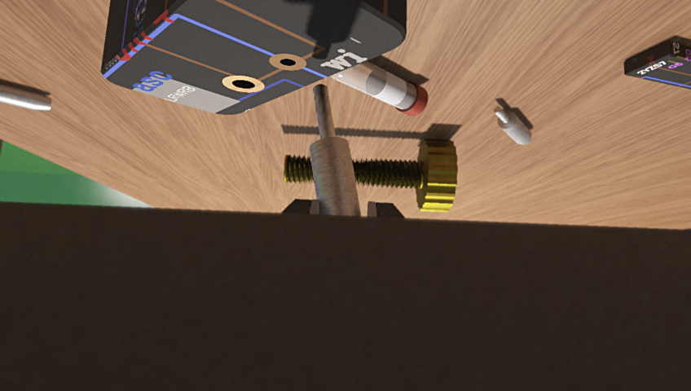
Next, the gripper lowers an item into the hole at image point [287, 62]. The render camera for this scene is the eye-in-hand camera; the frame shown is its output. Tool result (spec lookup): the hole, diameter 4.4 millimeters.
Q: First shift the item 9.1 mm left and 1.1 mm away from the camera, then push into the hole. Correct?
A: Not yet. Tilt the item's back end 10° left and 11° away from the camera, pivoting on its tip. Then make that move, and slide it straight in.
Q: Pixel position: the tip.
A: [319, 86]
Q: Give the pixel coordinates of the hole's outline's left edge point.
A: [279, 61]
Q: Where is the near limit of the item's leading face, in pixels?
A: [320, 83]
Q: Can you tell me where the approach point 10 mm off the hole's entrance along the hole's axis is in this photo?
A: [285, 96]
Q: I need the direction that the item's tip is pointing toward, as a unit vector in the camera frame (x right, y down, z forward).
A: [-0.15, -0.93, 0.33]
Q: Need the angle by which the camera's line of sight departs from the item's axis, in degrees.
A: 57°
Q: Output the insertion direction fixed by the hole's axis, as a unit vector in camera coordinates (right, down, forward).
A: [0.04, -0.98, 0.17]
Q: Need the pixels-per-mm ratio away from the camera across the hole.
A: 1.6
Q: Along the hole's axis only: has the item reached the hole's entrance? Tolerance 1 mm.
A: no
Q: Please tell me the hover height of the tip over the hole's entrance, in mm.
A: 6.8 mm
